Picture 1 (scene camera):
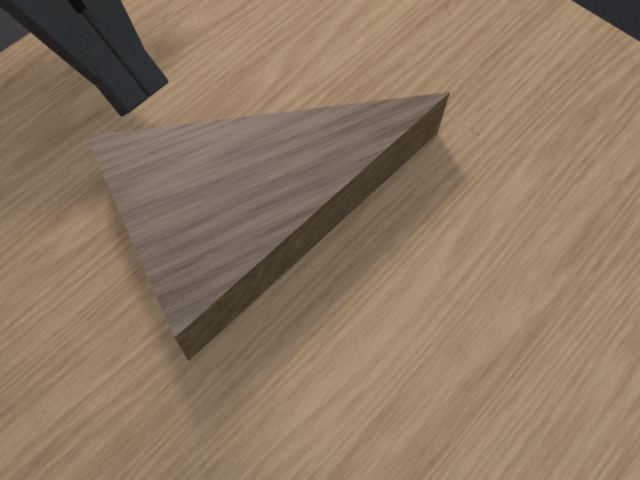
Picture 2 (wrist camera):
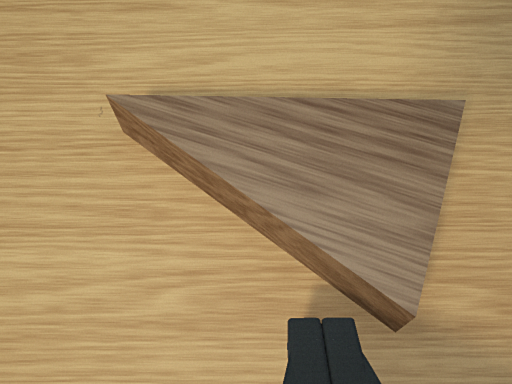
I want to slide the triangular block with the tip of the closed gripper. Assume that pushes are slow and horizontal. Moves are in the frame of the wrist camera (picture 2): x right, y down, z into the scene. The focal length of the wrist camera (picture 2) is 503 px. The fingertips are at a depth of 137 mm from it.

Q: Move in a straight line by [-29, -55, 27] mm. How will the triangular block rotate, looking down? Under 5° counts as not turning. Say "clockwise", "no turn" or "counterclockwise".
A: clockwise
